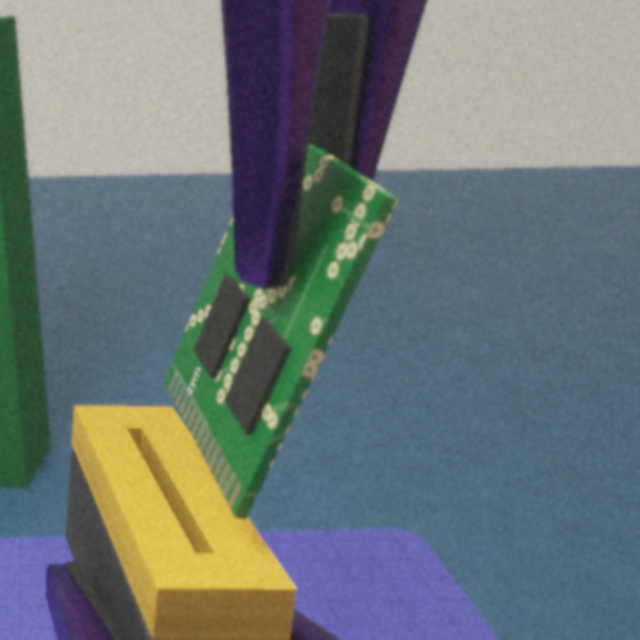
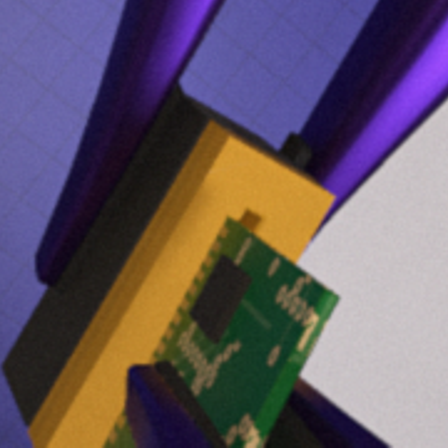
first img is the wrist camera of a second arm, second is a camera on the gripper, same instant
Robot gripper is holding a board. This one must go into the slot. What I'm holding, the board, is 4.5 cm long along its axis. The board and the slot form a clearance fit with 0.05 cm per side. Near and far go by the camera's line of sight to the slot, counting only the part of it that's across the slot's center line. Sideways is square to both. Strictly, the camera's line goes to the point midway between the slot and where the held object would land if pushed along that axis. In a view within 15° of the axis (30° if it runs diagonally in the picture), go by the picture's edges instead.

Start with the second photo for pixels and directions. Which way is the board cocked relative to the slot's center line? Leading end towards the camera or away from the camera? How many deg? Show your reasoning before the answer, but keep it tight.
If it were straight, the board would be seen about 31° from end-on
It's seen about 15° from end-on
Its rear end leans 31 - 15 = 16° towards the camera, so its leading end points away from the camera
Answer: Away, 16 degrees

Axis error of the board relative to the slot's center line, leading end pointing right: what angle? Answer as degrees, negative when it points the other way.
0

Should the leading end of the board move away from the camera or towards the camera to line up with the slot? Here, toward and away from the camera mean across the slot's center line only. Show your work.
The second photo: leading end at (169, 335), slot at (188, 327)
The first photo: leading end at (199, 444), slot at (166, 481)
Let g be the gap along the axis, d the offset away from the second photo's camera, and s the offset to the right in the second photo
s ≈ -2.6 mm
In the second photo it looks -0.6 mm out along the axis: 0.51 g + 0.86 d + 0.01 s = -0.6
In the first photo it looks 5.9 mm out along the axis: 0.88 g + 0.04 d - 0.48 s = 5.9
Solving: g = 5.5 mm, d = -3.9 mm
Answer: Away

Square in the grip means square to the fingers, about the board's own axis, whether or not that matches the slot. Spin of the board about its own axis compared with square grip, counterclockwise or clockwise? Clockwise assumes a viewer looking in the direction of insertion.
Clockwise

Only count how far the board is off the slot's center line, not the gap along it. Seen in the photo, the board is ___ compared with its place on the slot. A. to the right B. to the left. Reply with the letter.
B

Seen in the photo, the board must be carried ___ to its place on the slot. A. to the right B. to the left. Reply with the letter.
A
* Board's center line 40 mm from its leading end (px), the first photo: (310, 191)
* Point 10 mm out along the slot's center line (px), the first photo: (172, 418)
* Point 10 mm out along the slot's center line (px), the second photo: (215, 364)
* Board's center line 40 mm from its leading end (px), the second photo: (237, 435)
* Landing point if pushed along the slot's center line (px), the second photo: (155, 316)
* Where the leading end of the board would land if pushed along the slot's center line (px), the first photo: (195, 478)

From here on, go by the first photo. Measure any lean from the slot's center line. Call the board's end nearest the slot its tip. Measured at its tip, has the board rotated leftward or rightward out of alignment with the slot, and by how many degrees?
Leftward, 15°

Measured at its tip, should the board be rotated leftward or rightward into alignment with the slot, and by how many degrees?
Rightward, 15°

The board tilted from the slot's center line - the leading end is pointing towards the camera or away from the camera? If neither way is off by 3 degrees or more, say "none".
none
